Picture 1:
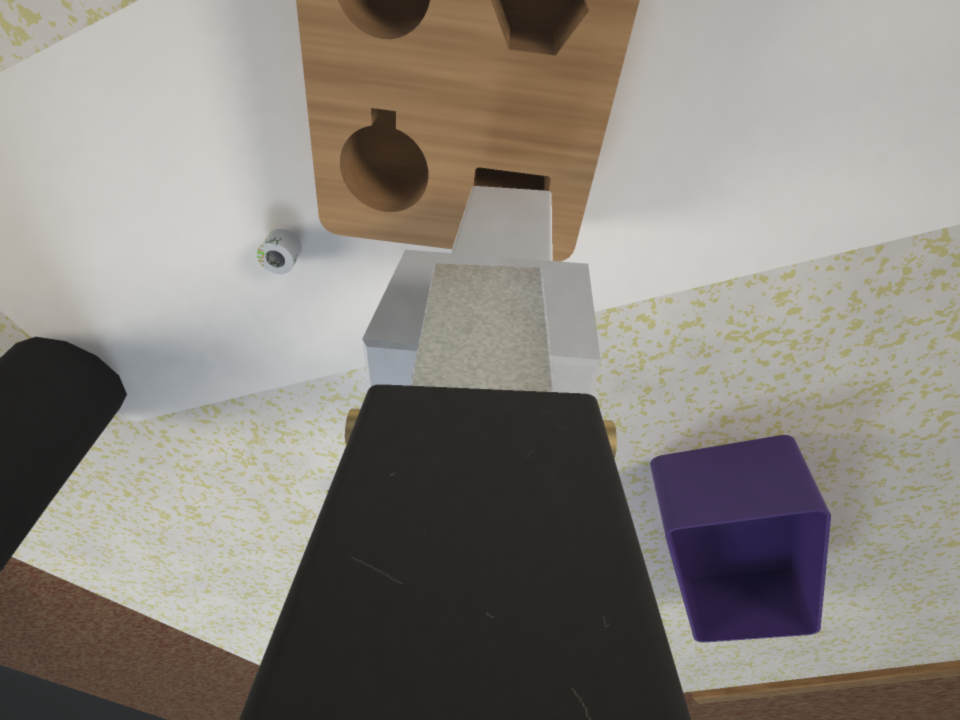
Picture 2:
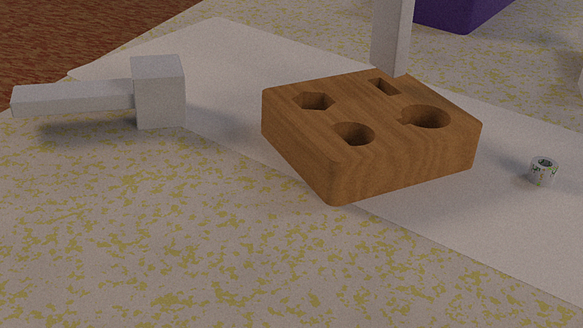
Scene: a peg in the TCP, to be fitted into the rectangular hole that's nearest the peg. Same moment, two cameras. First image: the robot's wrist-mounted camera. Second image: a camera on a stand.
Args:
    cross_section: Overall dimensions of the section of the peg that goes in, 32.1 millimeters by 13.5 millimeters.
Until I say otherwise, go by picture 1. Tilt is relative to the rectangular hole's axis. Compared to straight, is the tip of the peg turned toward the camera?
No

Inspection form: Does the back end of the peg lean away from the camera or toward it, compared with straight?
The back end leans 5° toward the camera.

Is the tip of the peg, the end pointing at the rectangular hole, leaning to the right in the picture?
Yes

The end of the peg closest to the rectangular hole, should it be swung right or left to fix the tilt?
It should be swung left.

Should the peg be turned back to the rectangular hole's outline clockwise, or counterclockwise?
clockwise

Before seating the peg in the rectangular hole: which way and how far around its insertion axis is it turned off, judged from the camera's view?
counterclockwise 5°

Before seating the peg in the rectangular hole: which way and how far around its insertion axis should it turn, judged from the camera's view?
clockwise 5°
